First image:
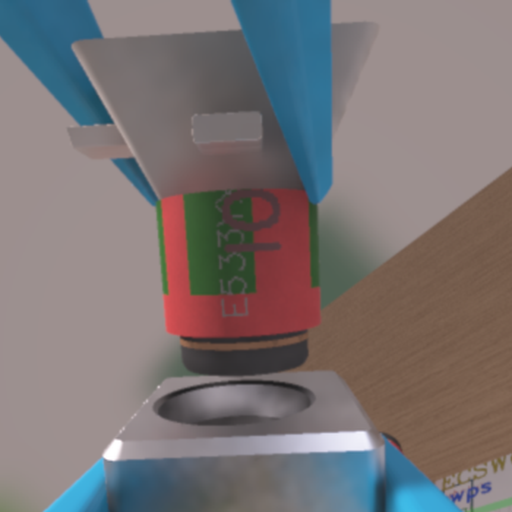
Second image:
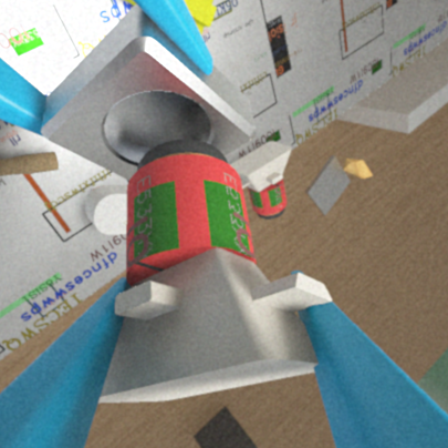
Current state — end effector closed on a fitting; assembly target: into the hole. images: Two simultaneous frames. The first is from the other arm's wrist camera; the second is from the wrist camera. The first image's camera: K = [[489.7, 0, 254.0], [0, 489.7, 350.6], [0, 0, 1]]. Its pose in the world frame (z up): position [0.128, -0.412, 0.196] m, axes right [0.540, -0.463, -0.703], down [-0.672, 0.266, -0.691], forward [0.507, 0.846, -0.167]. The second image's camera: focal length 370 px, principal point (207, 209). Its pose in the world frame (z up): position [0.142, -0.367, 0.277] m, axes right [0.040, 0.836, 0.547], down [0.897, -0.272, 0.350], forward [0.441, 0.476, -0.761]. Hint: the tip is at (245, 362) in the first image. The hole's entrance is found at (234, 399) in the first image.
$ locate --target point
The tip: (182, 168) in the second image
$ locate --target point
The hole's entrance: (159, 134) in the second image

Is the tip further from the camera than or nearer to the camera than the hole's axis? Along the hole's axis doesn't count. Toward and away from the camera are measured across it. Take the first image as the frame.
Further
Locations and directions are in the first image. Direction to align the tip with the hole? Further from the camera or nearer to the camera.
Nearer
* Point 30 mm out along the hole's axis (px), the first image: (225, 256)
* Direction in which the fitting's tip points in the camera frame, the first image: [0.05, 0.98, 0.18]
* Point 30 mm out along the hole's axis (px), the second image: (163, 219)
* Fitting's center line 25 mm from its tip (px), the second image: (188, 236)
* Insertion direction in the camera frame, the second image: [-0.10, -0.85, 0.51]
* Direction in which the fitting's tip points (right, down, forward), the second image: [-0.10, -0.85, 0.51]
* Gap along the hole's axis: 5.3 mm
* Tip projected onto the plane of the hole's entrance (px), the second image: (181, 155)
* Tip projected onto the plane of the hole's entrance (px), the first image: (246, 384)
